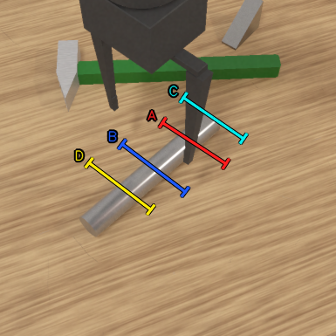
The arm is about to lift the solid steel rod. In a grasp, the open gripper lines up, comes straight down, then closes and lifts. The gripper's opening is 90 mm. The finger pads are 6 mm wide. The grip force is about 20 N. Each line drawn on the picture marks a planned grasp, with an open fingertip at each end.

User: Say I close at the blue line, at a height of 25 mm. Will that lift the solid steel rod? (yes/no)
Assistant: no
